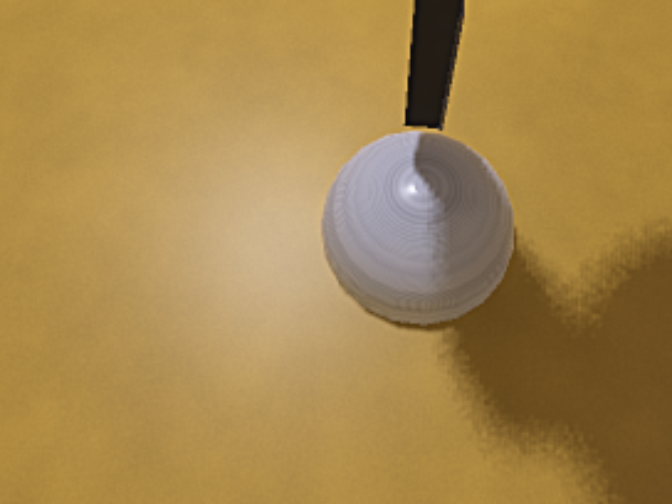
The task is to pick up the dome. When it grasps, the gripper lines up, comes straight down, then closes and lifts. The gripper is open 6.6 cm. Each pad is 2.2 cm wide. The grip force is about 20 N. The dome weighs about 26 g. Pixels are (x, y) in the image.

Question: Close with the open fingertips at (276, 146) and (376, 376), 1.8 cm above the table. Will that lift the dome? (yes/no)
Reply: no
